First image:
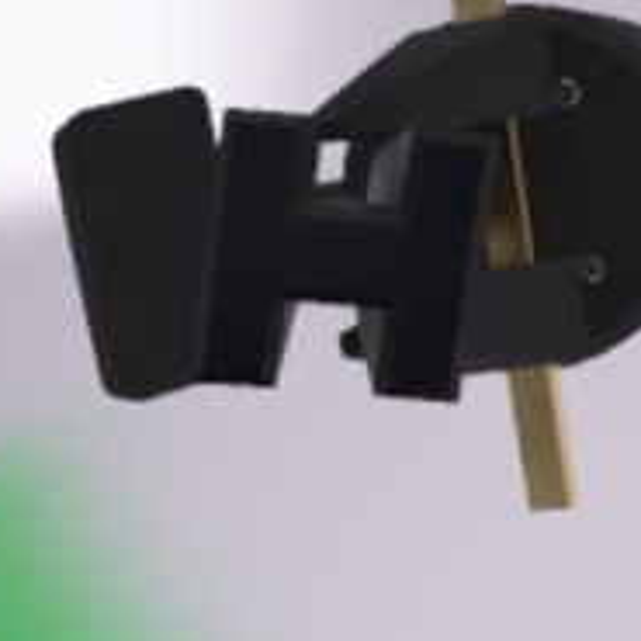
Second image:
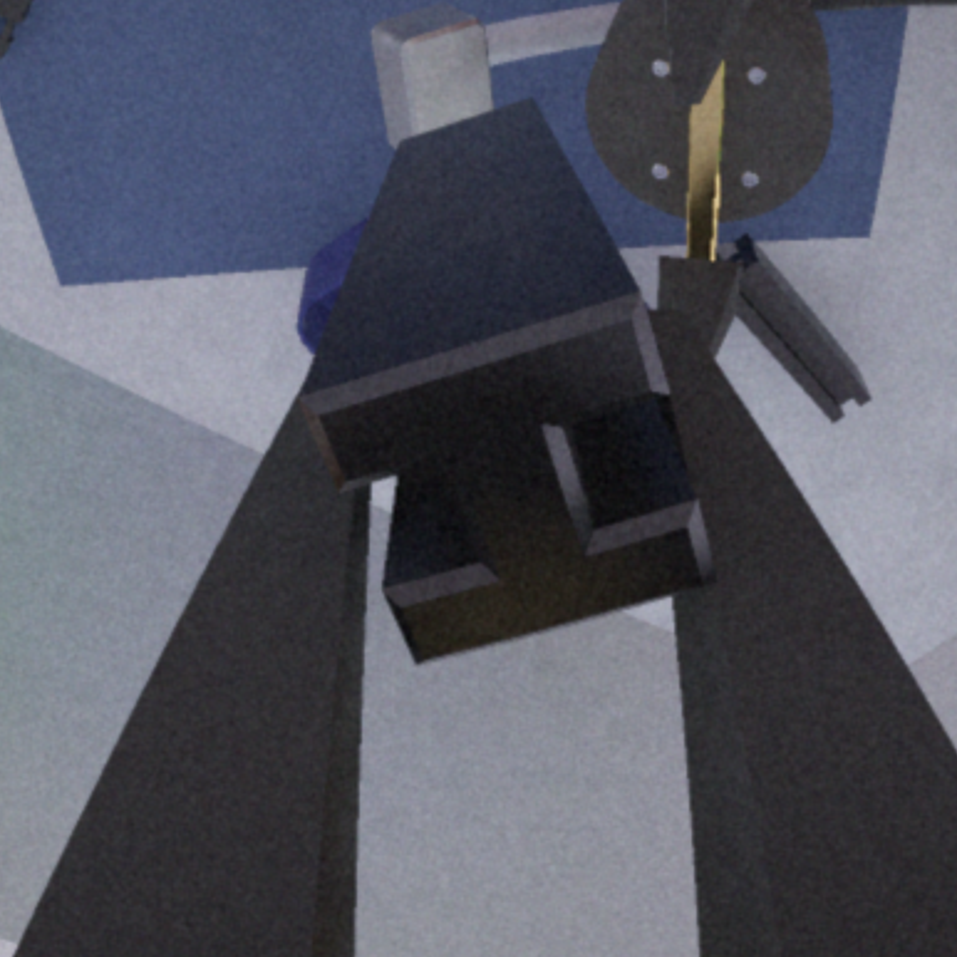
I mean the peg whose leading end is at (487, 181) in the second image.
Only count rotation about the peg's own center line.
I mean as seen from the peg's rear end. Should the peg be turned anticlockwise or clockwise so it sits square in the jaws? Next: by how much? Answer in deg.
clockwise, 18°
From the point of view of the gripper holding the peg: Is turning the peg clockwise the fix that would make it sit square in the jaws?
yes
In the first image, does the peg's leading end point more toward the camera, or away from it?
toward
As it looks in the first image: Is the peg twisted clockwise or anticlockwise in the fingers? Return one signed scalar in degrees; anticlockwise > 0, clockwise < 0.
-18
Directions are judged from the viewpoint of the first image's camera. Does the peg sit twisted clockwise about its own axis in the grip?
yes
